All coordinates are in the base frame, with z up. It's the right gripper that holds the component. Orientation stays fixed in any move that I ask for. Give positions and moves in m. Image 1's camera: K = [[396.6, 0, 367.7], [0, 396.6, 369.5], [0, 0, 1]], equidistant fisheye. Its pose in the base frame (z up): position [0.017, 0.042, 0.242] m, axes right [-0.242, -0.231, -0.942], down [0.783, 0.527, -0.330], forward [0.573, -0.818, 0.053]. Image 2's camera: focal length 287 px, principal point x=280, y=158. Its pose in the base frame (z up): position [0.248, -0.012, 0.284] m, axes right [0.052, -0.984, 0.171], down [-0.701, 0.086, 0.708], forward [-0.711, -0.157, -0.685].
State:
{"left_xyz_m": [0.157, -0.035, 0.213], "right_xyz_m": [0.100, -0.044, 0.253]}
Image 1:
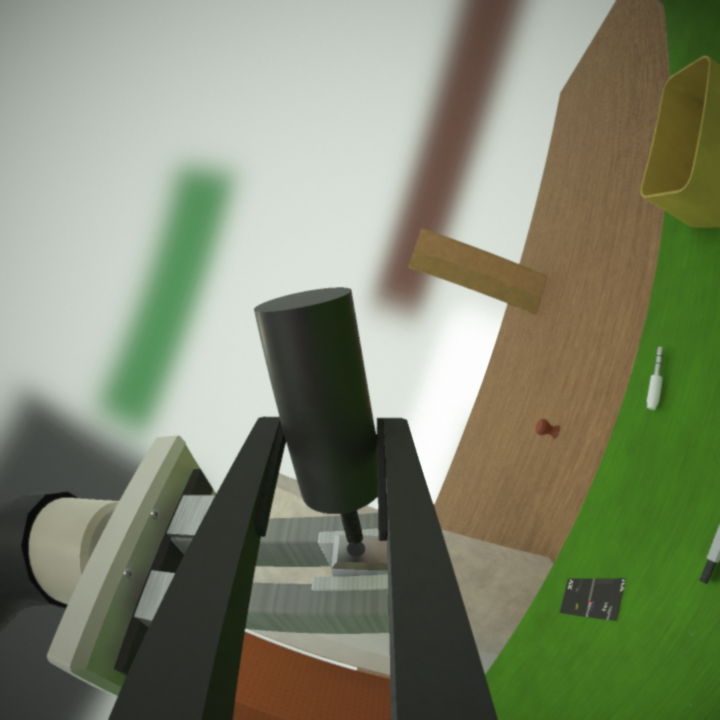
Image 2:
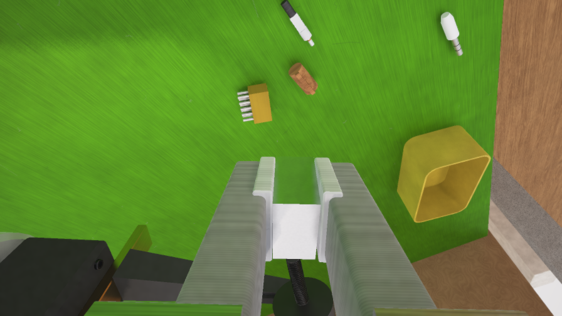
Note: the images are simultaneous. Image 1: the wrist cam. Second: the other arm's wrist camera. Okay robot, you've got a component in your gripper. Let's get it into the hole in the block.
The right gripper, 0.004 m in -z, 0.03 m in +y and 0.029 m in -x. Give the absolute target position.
[0.071, -0.014, 0.249]
